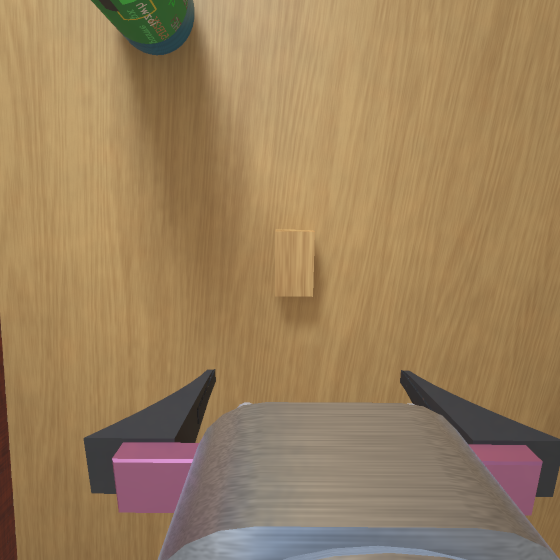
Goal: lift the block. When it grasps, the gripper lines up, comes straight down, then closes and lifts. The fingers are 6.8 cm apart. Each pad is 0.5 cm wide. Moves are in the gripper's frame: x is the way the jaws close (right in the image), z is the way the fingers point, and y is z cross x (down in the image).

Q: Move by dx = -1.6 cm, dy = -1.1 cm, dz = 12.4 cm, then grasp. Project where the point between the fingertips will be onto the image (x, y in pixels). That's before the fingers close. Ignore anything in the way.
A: (272, 277)

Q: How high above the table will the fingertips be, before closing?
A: 0.7 cm

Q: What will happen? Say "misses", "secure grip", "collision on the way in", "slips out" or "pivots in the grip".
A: secure grip
